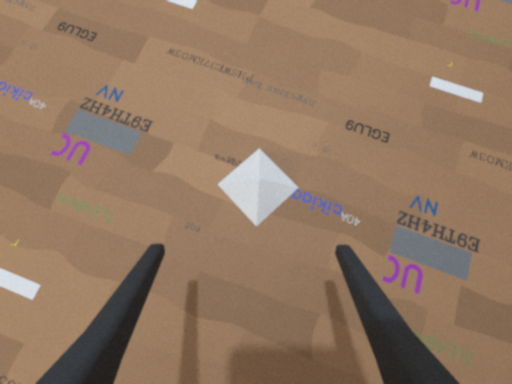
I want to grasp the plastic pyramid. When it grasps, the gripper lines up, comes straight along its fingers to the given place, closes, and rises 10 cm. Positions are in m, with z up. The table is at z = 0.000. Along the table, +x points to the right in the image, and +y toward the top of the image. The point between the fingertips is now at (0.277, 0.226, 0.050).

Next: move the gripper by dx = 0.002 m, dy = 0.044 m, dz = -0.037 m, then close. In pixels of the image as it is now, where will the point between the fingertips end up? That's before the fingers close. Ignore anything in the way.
(254, 169)

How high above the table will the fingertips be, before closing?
0.013 m

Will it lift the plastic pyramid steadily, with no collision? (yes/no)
no
